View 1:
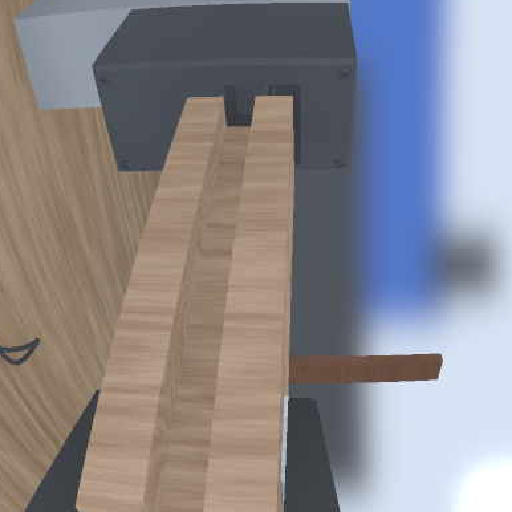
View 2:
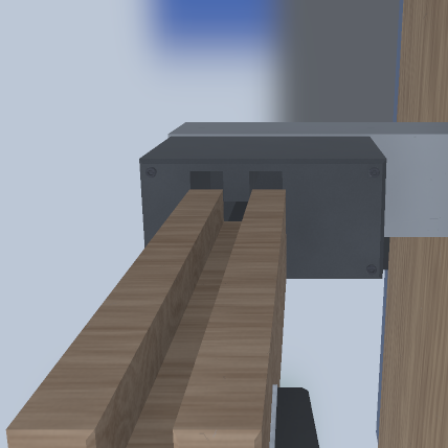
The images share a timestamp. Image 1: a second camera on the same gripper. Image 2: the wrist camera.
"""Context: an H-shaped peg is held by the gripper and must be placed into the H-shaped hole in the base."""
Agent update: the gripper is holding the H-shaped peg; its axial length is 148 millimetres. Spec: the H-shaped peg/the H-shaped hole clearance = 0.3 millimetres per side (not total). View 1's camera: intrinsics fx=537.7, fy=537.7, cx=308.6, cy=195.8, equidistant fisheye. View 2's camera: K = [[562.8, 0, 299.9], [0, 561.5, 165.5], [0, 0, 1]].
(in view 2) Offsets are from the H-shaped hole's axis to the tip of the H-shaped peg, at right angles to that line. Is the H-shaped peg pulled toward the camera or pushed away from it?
pushed

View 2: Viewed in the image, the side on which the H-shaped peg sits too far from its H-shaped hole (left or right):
Right
